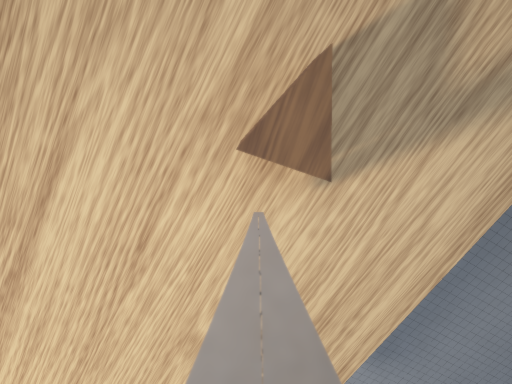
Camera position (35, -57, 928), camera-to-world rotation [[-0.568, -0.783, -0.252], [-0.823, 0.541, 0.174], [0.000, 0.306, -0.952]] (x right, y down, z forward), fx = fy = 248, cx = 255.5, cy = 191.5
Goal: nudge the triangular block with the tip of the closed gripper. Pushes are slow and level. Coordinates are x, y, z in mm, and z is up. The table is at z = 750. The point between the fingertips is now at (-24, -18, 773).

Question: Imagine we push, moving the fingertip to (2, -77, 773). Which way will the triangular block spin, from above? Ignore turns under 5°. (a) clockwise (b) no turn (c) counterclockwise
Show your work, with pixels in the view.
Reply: The push goes from (258, 220) to (313, 139).
In the view, it goes mostly up.
The center of mass is at (293, 126).
The push's line passes right of the center of mass.
Pushing up, right of the center of mass, turns it counterclockwise.
Answer: c
